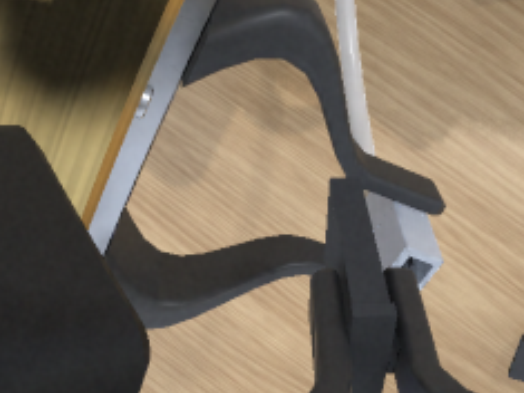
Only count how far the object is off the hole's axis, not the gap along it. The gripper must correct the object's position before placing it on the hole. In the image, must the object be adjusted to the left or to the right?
To the right

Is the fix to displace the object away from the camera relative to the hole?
Yes

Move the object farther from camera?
Yes

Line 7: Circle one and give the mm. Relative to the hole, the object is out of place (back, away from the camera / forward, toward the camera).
Forward, toward the camera, 22 mm

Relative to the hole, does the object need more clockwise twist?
Yes.
